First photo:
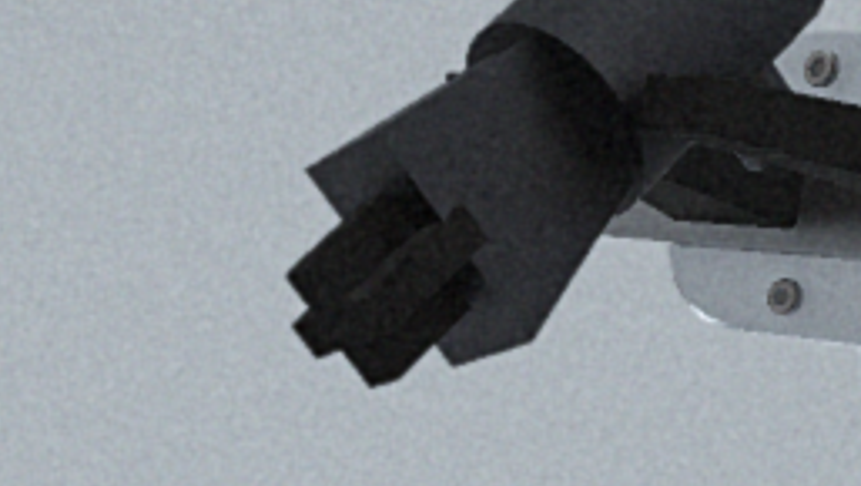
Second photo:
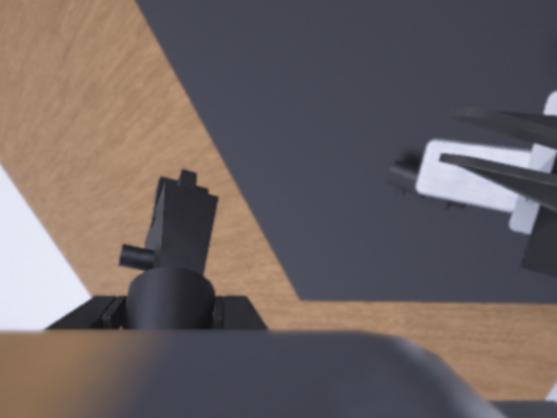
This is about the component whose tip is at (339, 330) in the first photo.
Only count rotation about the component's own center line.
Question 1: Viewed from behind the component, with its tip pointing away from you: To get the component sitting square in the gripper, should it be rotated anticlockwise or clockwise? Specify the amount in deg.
anticlockwise, 20 degrees

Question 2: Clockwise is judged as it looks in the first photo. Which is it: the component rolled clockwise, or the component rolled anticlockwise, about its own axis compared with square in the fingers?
anticlockwise

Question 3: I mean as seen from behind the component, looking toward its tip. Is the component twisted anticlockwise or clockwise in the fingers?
clockwise

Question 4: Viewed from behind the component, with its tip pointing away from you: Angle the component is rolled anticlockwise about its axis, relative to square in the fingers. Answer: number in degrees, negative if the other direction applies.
-20
